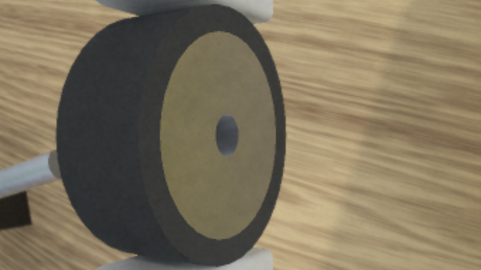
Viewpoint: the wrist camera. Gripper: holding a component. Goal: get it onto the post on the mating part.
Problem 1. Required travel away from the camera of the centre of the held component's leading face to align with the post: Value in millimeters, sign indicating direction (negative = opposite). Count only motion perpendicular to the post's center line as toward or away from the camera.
0.0
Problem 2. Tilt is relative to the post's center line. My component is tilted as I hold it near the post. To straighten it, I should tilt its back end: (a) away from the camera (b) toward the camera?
a
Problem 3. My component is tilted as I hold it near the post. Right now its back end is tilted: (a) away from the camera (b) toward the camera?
b
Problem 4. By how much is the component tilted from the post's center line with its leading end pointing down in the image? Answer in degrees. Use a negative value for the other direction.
-12.6
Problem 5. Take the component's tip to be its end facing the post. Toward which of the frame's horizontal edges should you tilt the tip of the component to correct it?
Toward the bottom edge
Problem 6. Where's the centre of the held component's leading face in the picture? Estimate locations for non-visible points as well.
[144, 135]
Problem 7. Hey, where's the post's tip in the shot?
[59, 164]
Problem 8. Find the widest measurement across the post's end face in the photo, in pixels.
31
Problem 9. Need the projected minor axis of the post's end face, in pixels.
22
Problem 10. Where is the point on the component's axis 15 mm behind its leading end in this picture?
[203, 135]
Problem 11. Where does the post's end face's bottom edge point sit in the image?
[64, 178]
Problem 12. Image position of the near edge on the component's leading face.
[55, 162]
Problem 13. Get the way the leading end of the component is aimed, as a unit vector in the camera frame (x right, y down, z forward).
[-0.95, 0.00, 0.31]
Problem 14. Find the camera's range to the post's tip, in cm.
12.6 cm
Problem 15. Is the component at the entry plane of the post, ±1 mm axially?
no
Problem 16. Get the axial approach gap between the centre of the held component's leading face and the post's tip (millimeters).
28.1
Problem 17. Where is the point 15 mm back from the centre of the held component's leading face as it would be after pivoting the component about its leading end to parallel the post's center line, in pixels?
[203, 117]
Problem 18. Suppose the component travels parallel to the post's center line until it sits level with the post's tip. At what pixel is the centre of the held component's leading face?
[59, 163]
